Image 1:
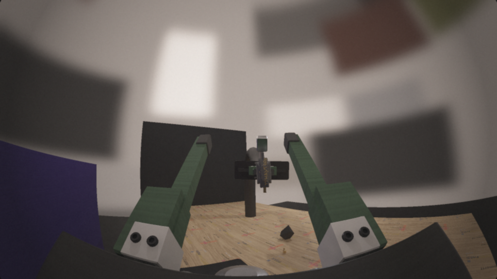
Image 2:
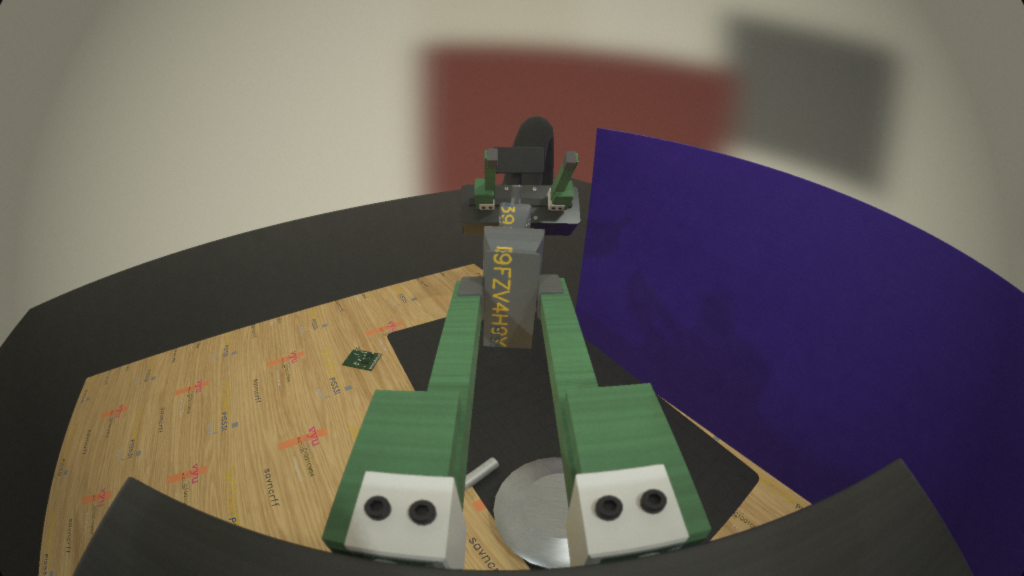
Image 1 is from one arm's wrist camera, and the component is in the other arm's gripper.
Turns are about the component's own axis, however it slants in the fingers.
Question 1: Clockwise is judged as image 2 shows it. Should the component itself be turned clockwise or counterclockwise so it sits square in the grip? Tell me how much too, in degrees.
Counterclockwise, 4°
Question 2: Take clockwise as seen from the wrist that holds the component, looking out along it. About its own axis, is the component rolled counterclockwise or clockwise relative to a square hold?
Clockwise
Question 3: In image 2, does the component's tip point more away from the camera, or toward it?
Away
